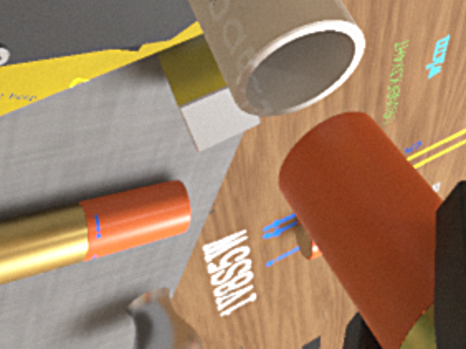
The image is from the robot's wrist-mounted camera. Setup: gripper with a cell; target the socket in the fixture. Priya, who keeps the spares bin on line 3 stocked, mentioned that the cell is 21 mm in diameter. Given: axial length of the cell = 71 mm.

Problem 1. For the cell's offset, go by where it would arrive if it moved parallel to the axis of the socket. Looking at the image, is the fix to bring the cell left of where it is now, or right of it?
The fix is to bring it right.
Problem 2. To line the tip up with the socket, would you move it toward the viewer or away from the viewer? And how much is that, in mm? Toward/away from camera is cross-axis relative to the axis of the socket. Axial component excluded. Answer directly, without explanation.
Toward, 11.3 mm
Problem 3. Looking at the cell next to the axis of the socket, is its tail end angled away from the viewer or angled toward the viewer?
Toward
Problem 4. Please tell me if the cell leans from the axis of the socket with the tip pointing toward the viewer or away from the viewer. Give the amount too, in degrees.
Away, 9°
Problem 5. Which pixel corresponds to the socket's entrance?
x=302, y=71
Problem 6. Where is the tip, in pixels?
x=328, y=155
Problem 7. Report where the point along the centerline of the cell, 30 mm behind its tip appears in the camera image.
x=422, y=280
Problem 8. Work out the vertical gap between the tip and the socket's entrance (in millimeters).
12.0 mm
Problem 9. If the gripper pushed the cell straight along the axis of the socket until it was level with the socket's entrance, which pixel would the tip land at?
x=302, y=105
